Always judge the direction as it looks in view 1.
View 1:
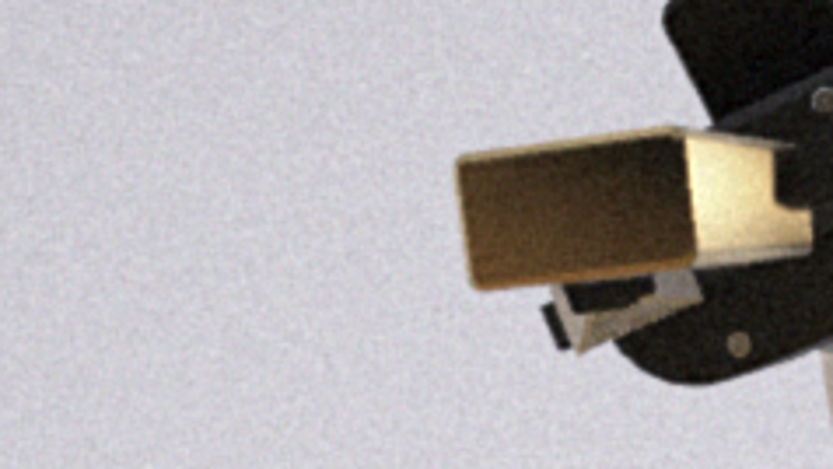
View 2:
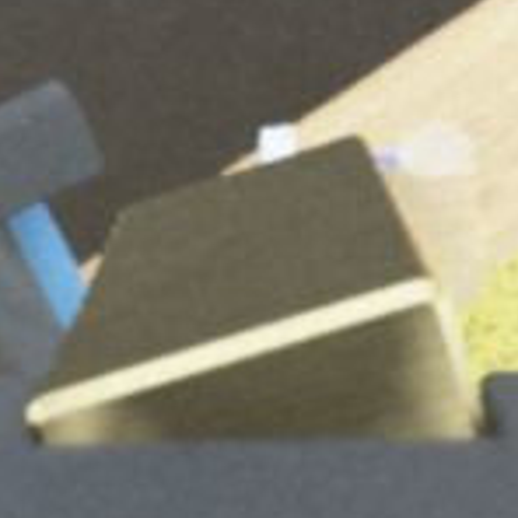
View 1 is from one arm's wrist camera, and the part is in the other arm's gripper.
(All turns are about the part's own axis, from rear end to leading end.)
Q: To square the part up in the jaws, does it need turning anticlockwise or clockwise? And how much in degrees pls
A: 17° anticlockwise

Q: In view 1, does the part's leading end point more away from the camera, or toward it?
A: toward
